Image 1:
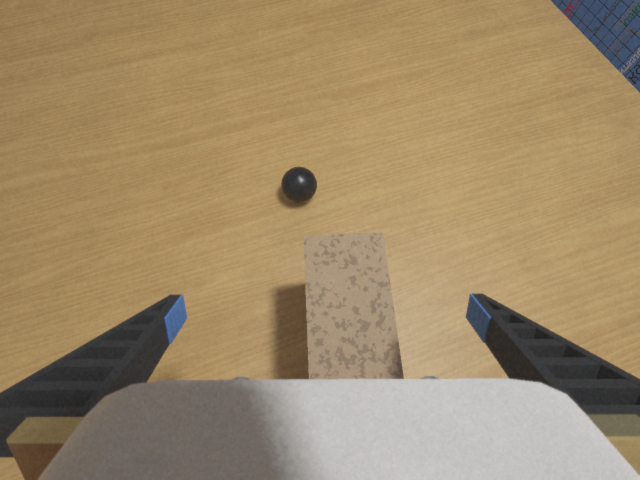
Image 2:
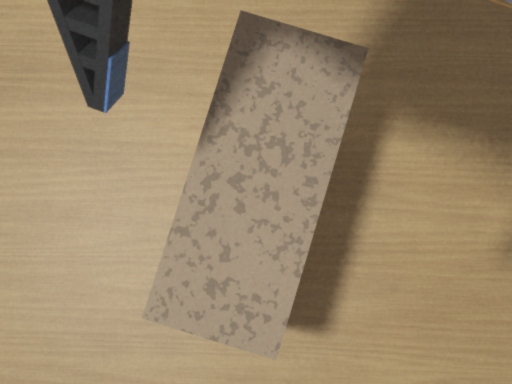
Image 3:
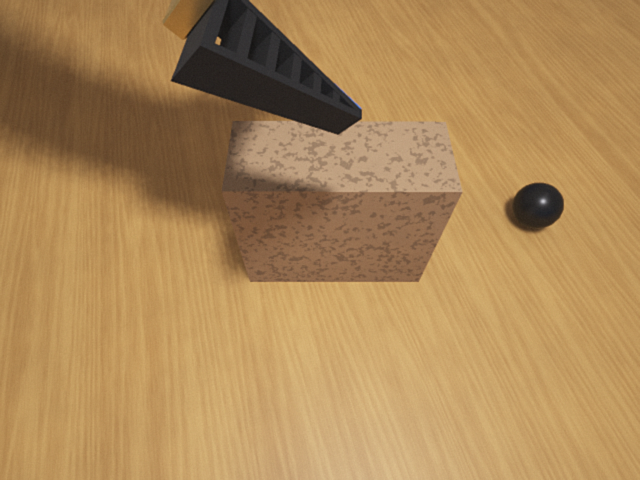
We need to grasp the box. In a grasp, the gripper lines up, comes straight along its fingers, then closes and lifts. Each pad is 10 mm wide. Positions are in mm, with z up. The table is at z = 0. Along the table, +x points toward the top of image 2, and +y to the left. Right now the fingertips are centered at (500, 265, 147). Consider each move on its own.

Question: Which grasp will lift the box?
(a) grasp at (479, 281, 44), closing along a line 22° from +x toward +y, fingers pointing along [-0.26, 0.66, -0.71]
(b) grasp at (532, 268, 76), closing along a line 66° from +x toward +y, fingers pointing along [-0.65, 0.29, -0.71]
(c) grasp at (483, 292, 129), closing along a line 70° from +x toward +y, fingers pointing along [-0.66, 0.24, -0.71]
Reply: (b)
